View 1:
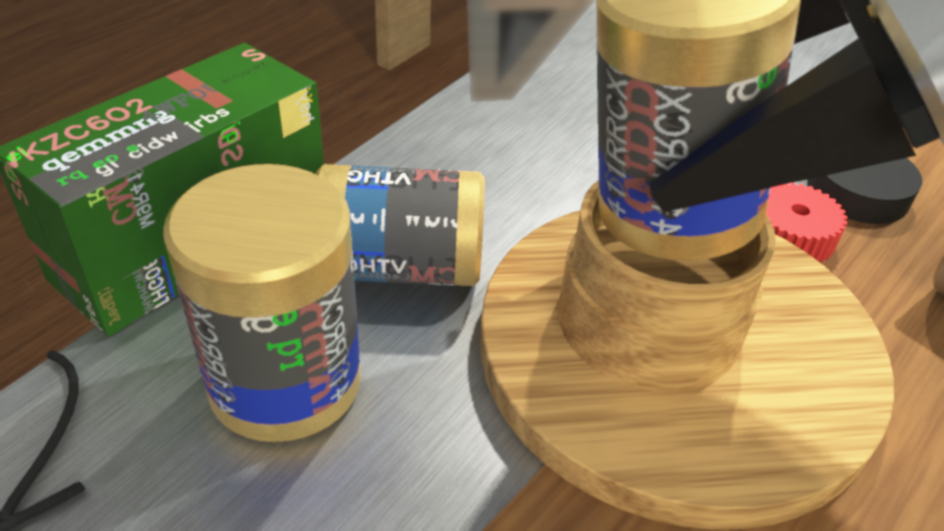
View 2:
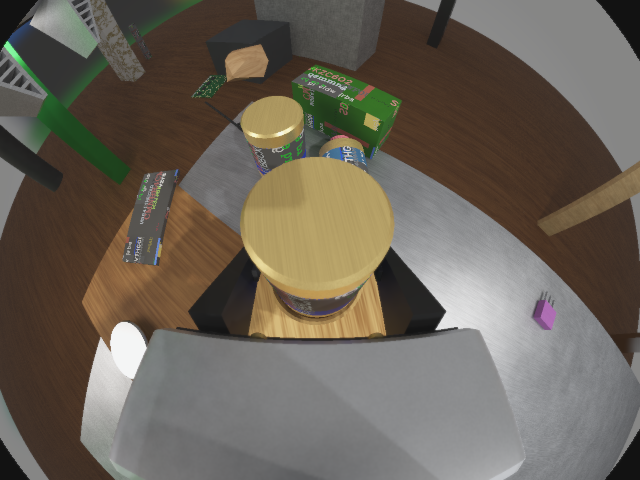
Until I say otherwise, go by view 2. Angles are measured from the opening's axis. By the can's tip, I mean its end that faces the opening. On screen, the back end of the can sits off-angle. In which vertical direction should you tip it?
Down
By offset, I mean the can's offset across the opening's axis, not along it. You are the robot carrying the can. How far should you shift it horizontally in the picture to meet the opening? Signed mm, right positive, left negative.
-0.8 mm
